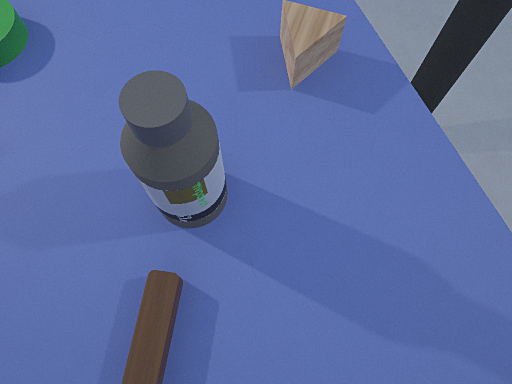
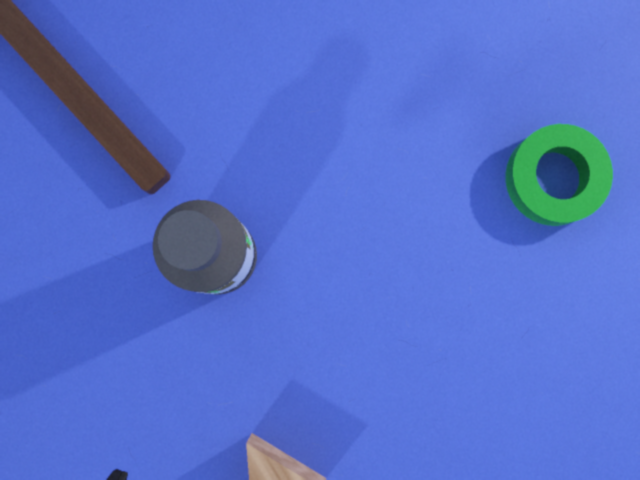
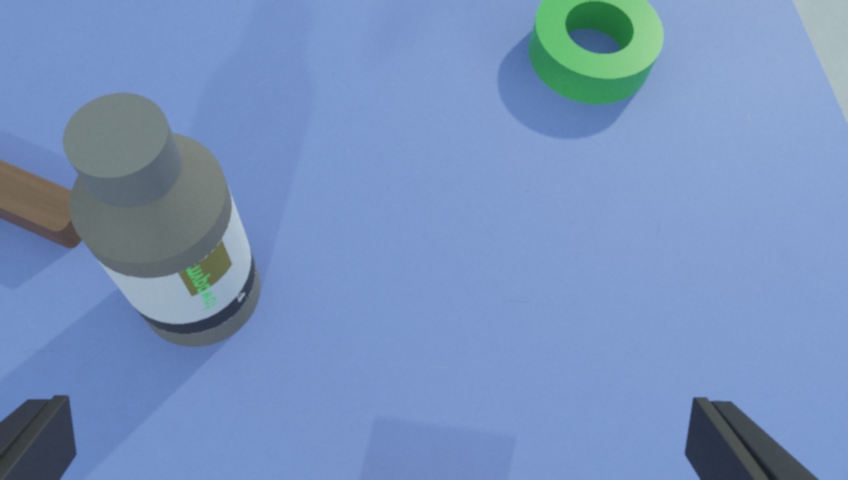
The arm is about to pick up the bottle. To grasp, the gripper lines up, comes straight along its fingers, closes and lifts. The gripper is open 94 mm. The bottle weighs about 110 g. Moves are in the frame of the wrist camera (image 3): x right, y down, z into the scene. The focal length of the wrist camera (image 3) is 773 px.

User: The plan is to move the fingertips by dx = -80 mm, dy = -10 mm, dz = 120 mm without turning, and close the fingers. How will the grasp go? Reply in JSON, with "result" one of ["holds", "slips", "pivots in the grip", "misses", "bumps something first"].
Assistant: {"result": "misses"}

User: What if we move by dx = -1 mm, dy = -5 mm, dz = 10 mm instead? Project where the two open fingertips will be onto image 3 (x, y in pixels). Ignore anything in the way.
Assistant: (96, 380) and (662, 382)

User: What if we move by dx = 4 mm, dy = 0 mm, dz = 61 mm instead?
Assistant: (211, 360) and (615, 362)
